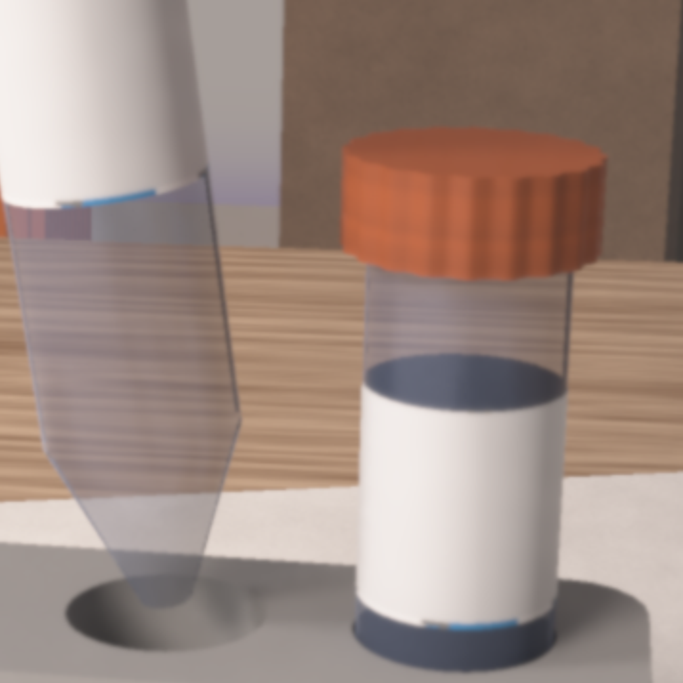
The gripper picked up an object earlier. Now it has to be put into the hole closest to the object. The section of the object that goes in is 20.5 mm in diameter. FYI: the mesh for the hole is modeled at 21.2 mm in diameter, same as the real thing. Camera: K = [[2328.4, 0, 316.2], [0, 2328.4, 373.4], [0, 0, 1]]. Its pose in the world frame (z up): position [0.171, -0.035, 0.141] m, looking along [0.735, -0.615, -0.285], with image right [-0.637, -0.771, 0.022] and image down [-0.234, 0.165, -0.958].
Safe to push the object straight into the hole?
No. Swing the object's back end 8° right, pivoting on its bottom. Then slide it straight in.
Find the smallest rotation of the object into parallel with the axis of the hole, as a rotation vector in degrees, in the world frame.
[6, -5, 0]
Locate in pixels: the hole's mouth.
(166,611)
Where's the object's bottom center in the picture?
(166,598)
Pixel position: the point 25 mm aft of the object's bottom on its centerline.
(133,372)
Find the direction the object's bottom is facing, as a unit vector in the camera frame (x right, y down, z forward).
[0.12, 0.95, 0.29]
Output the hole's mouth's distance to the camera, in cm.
24.6 cm
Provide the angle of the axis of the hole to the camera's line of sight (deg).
68°
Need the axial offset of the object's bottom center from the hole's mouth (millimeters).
1.5 mm
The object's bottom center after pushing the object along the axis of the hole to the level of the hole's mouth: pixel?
(166,611)
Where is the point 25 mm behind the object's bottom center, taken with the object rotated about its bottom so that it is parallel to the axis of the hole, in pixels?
(167,369)
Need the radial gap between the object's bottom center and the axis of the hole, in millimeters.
0.1 mm
